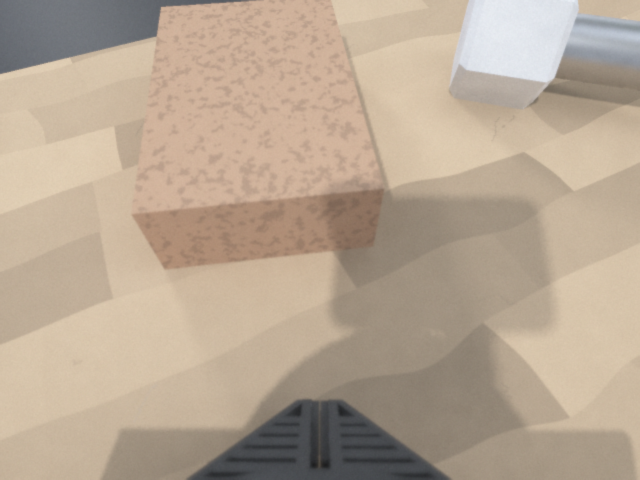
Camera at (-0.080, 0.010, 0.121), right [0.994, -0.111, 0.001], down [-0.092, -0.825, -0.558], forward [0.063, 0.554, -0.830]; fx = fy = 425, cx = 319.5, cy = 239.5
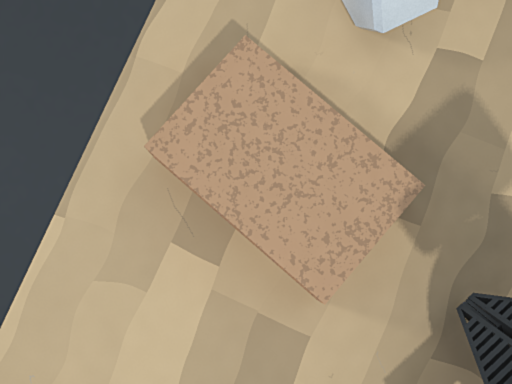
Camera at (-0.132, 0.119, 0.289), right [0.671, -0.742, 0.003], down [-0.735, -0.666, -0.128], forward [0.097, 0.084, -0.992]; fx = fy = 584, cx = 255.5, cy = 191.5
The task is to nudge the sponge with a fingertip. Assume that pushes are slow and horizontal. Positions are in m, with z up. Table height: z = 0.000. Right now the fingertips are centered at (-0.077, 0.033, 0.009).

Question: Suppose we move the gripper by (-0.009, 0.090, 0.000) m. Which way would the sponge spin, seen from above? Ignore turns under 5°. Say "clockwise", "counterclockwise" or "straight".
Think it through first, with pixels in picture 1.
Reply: The push goes from (319, 414) to (267, 157).
In picture 1, it goes mostly up.
The center of mass is at (257, 115). Projected to the push's height, it's at (259, 127).
The push's line passes through the center of mass.
Pushing up, through the center of mass, slides it with almost no turn.
Answer: straight

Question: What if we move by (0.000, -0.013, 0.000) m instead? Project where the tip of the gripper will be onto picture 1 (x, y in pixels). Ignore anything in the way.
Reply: (326, 473)
